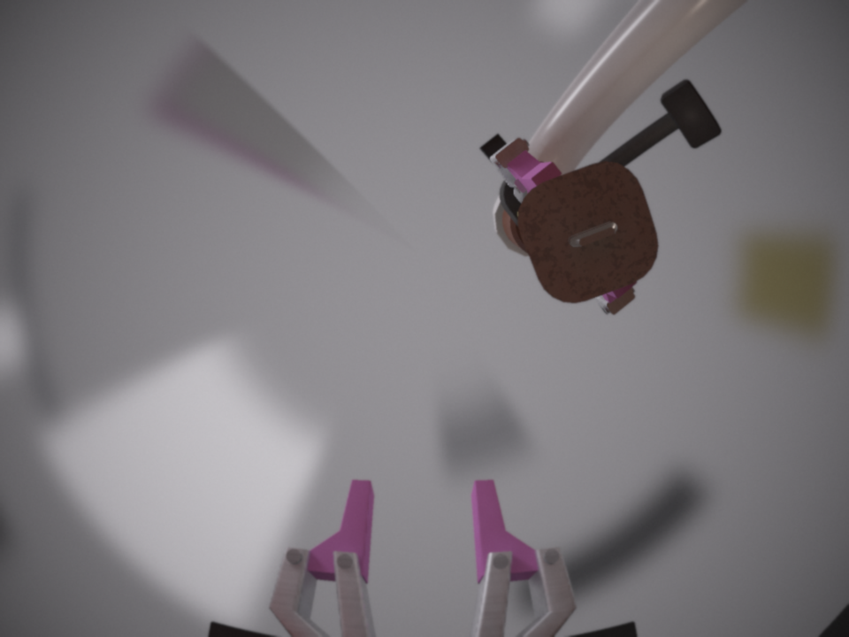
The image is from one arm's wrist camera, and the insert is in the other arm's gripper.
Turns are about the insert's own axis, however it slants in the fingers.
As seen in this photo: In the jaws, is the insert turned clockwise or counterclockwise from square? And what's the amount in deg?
16° clockwise

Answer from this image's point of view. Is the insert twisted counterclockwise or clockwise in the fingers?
Clockwise

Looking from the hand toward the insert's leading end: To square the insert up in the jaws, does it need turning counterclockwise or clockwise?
Clockwise

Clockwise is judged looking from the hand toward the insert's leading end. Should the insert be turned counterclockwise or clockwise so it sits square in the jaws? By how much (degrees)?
16° clockwise
